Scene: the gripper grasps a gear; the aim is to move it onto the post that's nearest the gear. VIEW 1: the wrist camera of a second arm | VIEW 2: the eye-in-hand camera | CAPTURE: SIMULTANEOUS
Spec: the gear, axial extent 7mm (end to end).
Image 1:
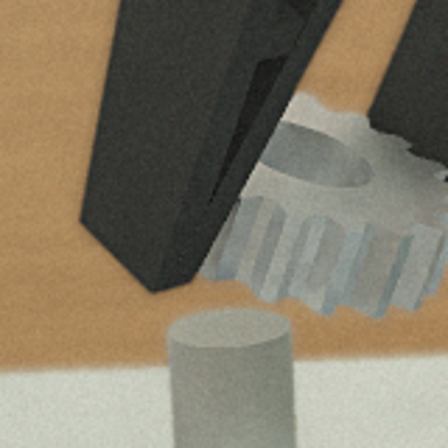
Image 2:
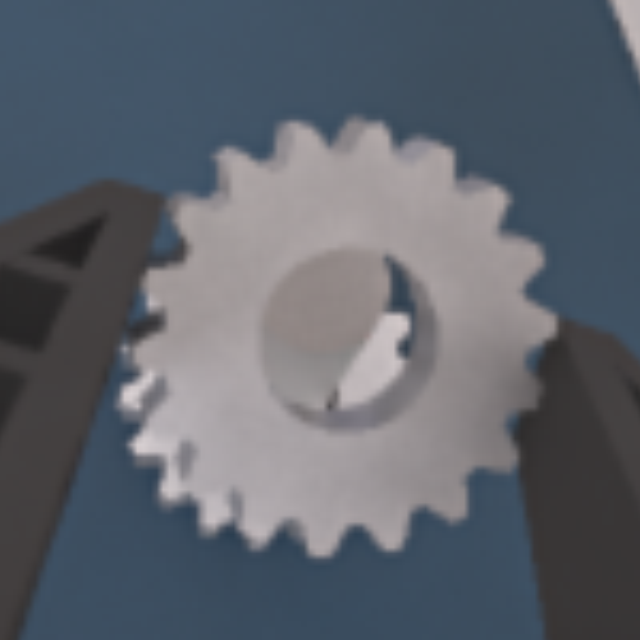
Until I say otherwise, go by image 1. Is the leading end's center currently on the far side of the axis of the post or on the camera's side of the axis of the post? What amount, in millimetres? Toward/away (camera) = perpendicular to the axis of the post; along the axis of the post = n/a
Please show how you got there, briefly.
Image 1: leading end at (274, 232), post at (229, 327)
Image 2: leading end at (330, 321), post at (321, 283)
Let g be the gap along the axis, d the offset away from image 1's camera, and s the offset to the right in image 1
s ≈ 4.1 mm
In image 1 it looks 7.6 mm out along the axis: 0.95 g + 0.31 d = 7.6
In image 2 it looks -2.1 mm out along the axis: 0.25 g + 0.77 d - 0.58 s = -2.1
Solving: g = 8.8 mm, d = -2.5 mm
=> Camera's side, 2.5 mm

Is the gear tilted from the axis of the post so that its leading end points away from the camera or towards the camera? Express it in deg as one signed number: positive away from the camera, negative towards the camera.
7

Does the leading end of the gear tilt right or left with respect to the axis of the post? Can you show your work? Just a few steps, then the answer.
Leading end at (274, 232)
10 mm back along its center line: (311, 123)
If it were straight, that would be at (268, 114)
The difference has a component of 42.9 px right
At about 12.43 px/mm, that's 42.9 / 12.43 = 3.5 mm
Its rear end leans asin(3.5 / 10) = 20° that way, so its leading end points left
=> Left

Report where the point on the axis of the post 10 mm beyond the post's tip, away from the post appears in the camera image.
(222, 212)

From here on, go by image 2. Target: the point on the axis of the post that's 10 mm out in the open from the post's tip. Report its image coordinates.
(336, 250)

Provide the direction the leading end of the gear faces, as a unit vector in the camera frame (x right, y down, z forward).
[-0.18, 0.03, 0.98]

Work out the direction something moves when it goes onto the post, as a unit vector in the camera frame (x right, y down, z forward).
[-0.13, 0.39, 0.91]

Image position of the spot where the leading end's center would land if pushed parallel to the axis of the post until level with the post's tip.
(317, 347)

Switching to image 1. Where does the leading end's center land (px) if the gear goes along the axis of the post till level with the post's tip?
(279, 334)

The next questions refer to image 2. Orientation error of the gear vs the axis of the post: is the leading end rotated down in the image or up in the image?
Up

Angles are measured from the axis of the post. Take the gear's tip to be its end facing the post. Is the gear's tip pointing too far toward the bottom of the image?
No
